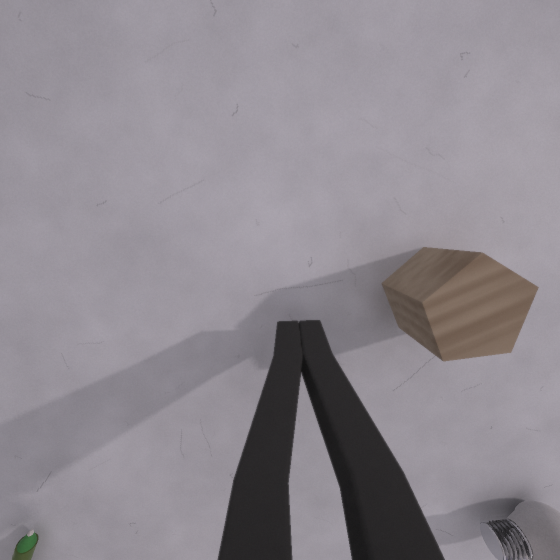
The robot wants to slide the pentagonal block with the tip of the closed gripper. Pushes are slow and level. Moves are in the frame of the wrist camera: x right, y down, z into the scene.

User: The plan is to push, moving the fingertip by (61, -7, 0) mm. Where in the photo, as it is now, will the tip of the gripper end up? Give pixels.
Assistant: (424, 317)

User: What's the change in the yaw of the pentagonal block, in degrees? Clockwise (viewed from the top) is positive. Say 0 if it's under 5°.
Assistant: -10

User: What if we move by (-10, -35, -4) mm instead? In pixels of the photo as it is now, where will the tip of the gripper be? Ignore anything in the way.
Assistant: (276, 259)

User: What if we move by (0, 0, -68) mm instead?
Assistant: (329, 415)
